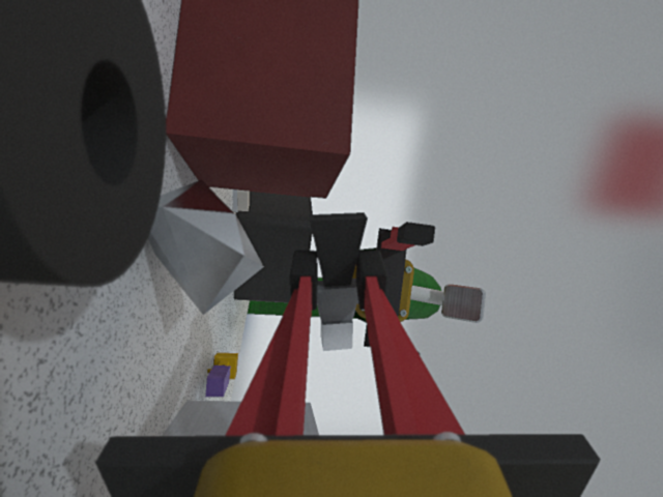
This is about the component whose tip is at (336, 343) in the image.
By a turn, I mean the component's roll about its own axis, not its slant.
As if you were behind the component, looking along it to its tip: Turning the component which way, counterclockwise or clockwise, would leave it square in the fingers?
clockwise
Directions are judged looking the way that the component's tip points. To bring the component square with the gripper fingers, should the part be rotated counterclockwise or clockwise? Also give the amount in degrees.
clockwise, 7°
